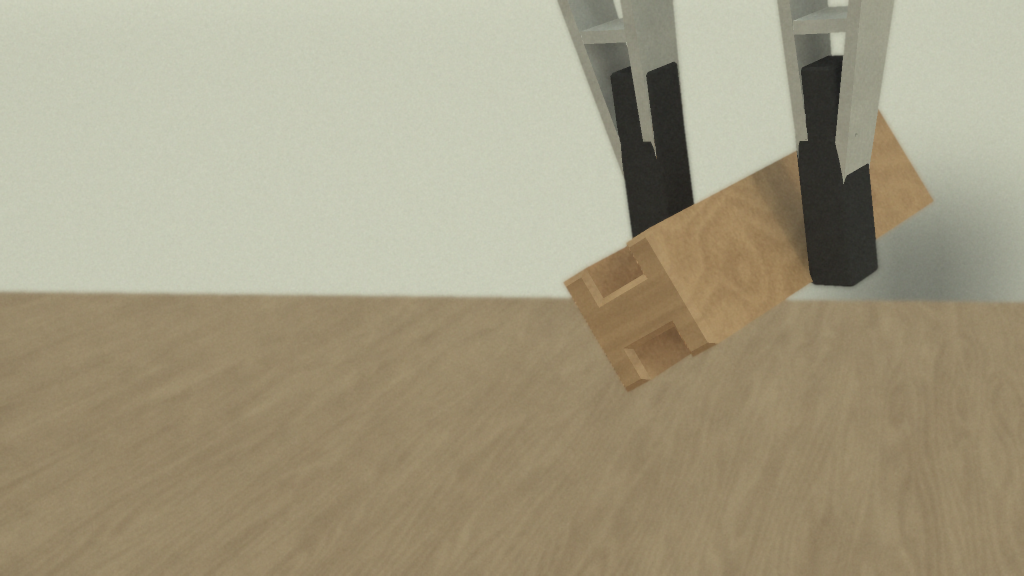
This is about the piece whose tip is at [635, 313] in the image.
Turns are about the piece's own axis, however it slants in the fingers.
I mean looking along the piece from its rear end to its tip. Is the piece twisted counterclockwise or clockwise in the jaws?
Clockwise
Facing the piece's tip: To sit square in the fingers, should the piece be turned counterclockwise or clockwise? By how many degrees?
Clockwise, 28 deg
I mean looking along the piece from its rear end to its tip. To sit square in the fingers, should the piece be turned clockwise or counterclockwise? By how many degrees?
Counterclockwise, 28 deg
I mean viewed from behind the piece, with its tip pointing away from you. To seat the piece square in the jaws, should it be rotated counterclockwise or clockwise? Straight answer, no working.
Counterclockwise
